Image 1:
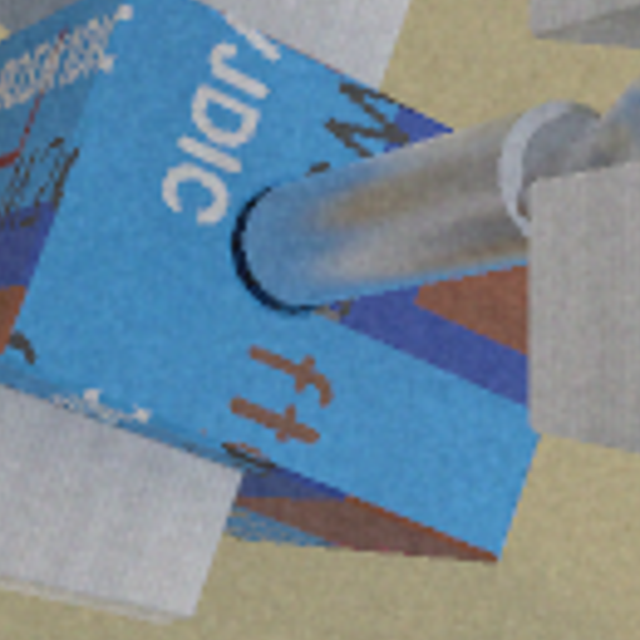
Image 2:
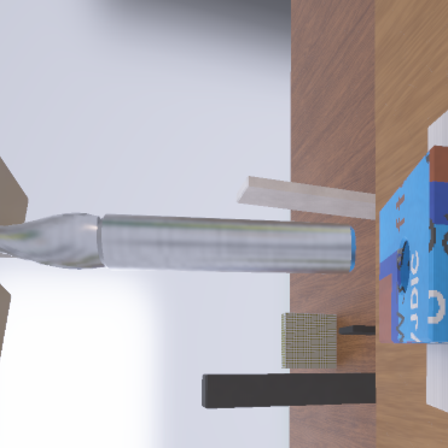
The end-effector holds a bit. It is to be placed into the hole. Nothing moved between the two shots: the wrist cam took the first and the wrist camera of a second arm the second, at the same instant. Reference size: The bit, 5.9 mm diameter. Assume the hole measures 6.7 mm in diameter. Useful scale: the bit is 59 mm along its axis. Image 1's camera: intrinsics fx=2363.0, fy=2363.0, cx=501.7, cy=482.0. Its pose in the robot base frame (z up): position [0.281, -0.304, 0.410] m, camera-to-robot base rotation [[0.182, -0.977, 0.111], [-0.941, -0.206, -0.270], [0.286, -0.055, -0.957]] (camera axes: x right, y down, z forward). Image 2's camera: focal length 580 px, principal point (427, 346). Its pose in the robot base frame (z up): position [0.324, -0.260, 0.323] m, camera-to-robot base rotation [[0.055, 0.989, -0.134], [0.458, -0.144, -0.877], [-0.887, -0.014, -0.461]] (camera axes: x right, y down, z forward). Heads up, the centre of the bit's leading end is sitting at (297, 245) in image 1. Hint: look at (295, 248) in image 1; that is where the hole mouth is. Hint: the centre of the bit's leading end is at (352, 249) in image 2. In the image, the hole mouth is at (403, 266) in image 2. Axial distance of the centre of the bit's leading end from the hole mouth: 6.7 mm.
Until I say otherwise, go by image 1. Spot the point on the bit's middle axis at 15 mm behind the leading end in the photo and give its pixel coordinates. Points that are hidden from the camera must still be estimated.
(437, 210)
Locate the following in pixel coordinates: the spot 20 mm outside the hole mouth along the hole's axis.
(477, 214)
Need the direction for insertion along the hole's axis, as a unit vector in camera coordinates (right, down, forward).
[-0.47, -0.01, 0.88]
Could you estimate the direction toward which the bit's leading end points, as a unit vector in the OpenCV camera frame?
[-0.47, 0.01, 0.88]
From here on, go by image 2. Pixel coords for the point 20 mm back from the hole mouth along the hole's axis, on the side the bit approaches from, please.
(236, 258)
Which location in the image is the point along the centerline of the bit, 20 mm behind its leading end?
(170, 243)
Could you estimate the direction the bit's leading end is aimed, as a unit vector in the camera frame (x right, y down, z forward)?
[0.96, -0.02, 0.27]
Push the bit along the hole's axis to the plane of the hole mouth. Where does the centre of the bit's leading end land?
(407, 251)
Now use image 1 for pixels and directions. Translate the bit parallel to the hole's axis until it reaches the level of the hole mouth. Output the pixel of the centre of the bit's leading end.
(244, 255)
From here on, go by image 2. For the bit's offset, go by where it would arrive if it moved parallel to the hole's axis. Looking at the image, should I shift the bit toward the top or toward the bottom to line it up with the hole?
Shift it toward the bottom of the image.
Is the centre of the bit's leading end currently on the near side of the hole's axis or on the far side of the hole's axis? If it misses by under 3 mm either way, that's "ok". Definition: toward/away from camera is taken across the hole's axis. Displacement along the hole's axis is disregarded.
ok
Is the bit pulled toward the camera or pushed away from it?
pulled
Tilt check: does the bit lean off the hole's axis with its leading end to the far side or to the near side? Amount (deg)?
far side, 1°
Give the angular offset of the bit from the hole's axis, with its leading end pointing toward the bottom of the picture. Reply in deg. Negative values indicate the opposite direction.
-1
